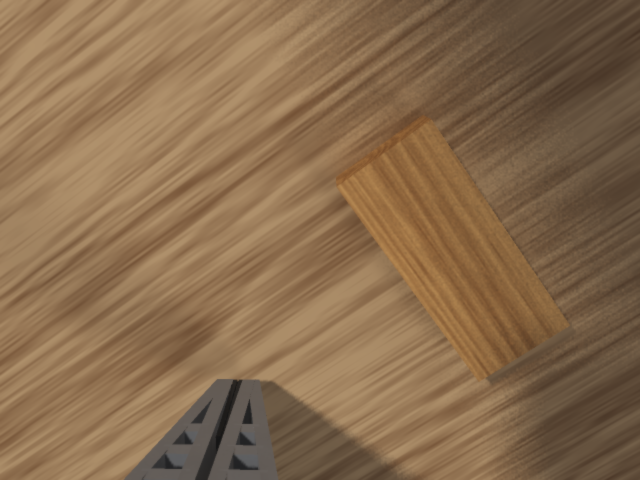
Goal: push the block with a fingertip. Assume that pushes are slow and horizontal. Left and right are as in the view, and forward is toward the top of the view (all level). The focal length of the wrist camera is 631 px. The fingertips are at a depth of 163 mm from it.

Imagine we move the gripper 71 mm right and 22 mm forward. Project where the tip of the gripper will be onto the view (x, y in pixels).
(521, 313)

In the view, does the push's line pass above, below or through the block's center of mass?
Below it

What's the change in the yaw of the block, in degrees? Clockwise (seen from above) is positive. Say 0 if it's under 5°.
-36
